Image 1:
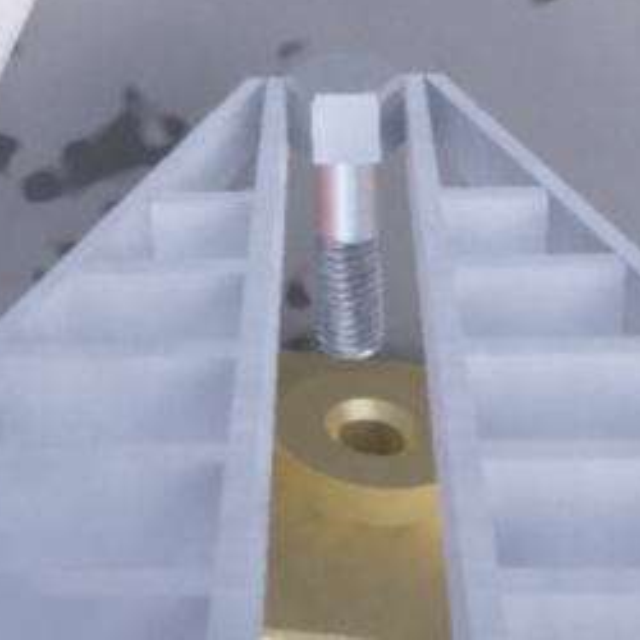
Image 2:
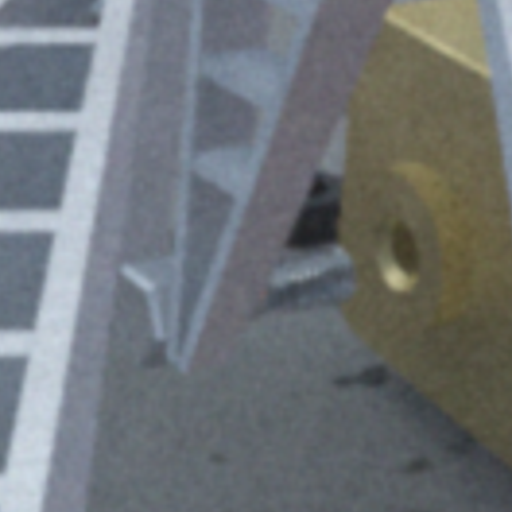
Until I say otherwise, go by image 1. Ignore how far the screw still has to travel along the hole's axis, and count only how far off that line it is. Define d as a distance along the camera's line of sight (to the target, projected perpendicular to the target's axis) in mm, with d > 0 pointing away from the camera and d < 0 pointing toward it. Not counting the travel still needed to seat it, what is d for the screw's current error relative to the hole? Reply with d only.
-1
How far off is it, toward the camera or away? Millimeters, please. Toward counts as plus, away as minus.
+1 mm
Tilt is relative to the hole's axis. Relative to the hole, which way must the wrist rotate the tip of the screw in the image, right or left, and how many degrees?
Left, 7 degrees
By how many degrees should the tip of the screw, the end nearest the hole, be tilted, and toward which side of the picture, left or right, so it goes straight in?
7° to the left
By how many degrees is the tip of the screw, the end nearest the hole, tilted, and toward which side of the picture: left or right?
7° to the right
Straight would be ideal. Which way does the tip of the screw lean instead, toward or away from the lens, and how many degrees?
Away from the lens, 5°
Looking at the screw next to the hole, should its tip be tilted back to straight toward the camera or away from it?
Its tip should be tilted back toward the camera.
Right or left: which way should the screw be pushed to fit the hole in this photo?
It should be pushed to the right.
